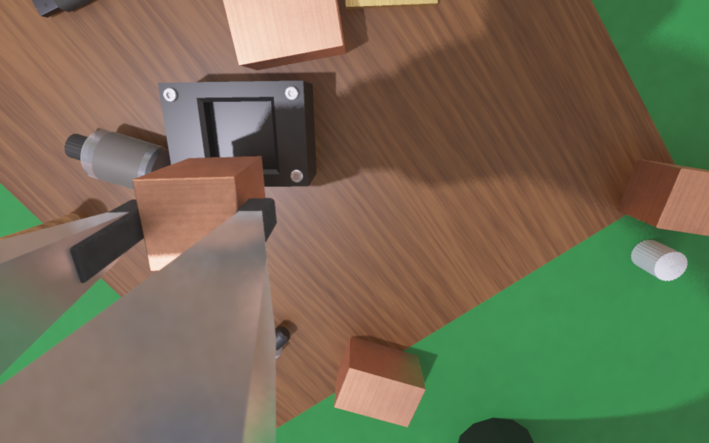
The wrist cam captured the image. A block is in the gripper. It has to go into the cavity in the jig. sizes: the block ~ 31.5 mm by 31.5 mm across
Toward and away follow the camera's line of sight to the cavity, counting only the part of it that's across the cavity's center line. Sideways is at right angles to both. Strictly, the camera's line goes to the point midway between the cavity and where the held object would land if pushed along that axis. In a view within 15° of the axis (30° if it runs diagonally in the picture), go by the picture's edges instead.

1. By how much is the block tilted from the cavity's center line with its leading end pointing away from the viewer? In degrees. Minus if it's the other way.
+4
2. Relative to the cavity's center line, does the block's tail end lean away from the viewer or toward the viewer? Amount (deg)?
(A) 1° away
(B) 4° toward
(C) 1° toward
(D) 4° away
B
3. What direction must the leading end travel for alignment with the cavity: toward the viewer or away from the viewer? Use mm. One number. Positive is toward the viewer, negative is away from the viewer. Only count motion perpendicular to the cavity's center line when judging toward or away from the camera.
+10.3
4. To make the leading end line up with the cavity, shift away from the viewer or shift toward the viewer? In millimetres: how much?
Toward, 10.3 mm
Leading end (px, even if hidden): [230, 191]
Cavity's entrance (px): [239, 137]
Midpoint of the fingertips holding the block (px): [203, 212]
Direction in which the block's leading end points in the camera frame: [-0.06, -0.30, 0.95]
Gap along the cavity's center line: 18.2 mm
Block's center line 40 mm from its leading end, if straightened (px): [191, 218]
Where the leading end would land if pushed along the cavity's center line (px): [242, 183]
